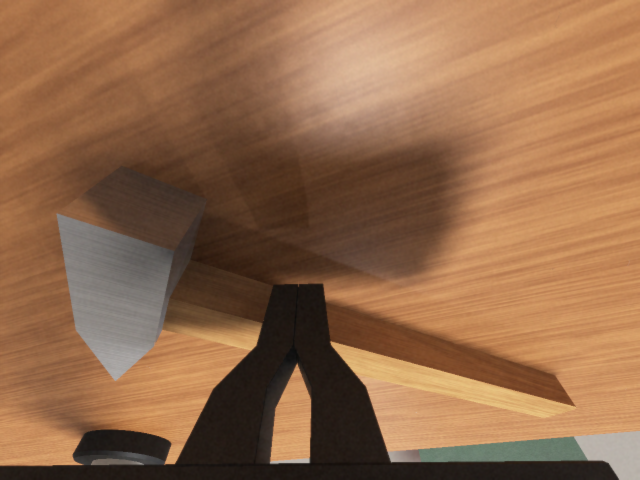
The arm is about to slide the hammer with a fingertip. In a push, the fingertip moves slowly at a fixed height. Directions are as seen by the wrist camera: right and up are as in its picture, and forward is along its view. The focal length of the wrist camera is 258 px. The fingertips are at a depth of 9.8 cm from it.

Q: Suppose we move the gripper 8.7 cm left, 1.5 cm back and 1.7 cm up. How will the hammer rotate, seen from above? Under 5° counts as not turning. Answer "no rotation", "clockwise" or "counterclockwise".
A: counterclockwise
